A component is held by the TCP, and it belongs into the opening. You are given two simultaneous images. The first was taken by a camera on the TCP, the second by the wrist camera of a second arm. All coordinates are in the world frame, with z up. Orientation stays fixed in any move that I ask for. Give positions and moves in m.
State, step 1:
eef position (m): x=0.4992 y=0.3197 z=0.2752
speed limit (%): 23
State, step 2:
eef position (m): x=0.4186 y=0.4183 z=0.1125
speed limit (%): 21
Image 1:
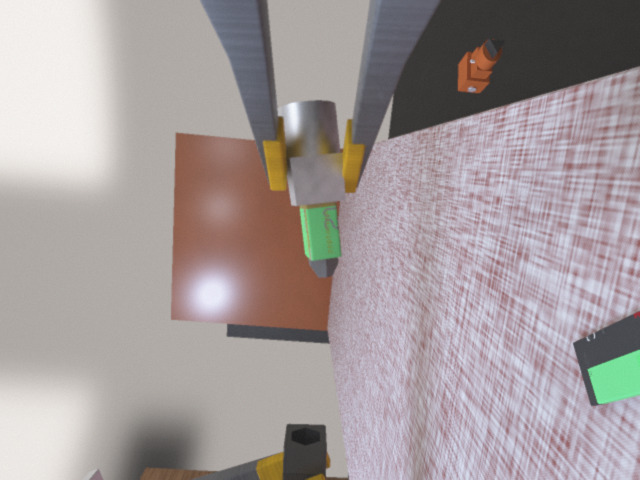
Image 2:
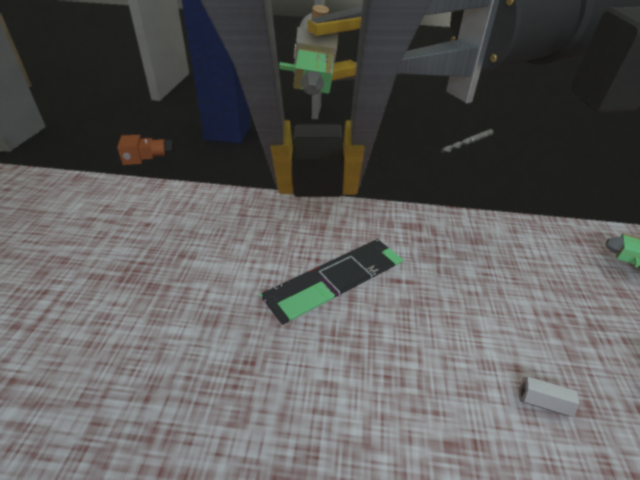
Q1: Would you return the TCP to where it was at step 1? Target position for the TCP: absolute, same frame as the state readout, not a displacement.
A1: x=0.4992 y=0.3197 z=0.2752
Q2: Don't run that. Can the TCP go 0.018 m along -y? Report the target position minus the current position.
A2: x=0.0000 y=-0.0180 z=0.0000
